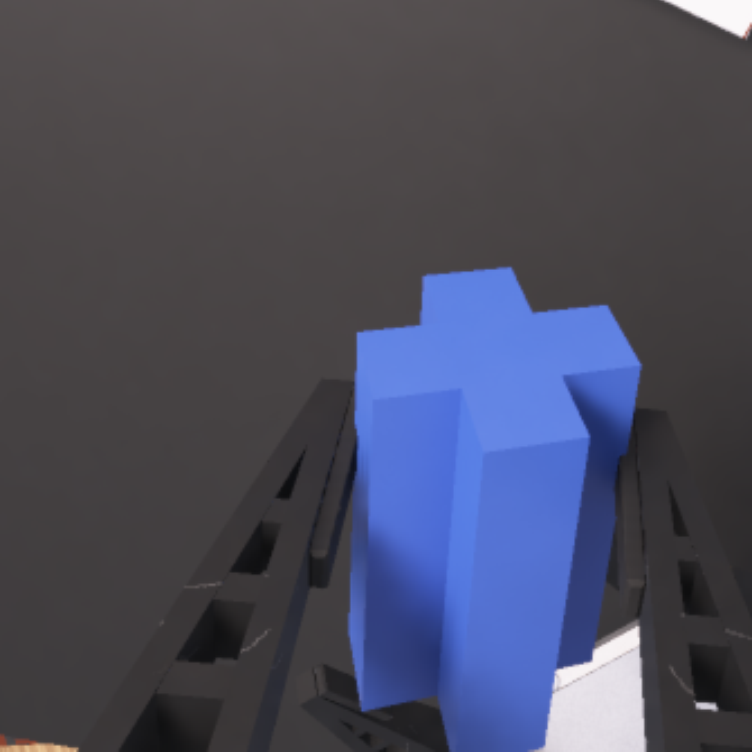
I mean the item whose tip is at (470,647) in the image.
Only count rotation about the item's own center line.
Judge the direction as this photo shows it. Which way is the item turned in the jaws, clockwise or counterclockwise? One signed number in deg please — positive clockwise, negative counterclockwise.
-18.5
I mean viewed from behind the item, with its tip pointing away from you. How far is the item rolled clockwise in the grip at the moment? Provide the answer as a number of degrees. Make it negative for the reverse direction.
-18.5
